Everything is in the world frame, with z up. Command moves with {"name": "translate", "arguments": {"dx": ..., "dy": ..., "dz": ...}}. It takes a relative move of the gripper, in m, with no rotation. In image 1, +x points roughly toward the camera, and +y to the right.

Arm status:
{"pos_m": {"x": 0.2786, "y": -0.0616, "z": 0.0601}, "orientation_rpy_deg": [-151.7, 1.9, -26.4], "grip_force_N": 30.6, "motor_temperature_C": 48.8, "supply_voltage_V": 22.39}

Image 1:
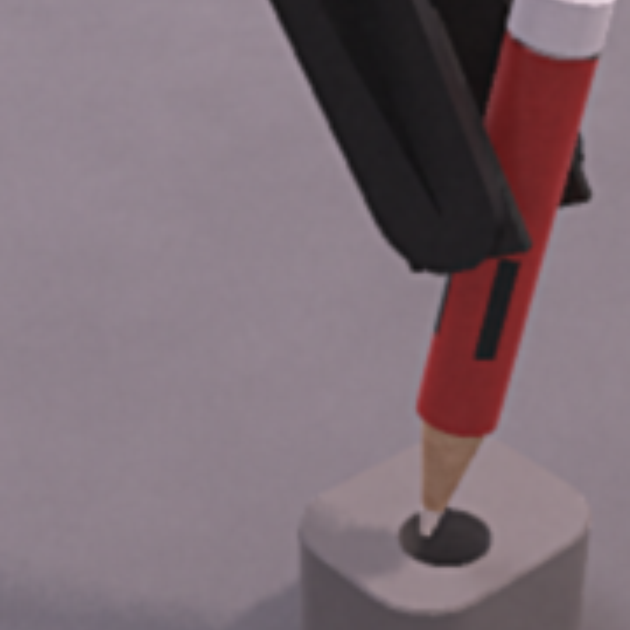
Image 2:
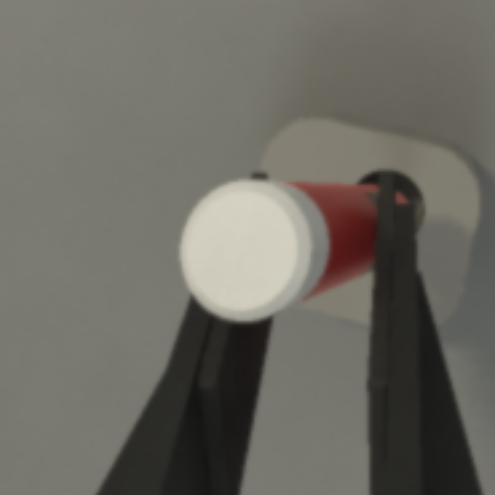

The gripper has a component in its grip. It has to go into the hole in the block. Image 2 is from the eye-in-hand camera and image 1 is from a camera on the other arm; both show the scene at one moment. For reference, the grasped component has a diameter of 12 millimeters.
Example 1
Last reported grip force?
30.6 N
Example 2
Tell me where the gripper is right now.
{"x": 0.2786, "y": -0.0616, "z": 0.0601}
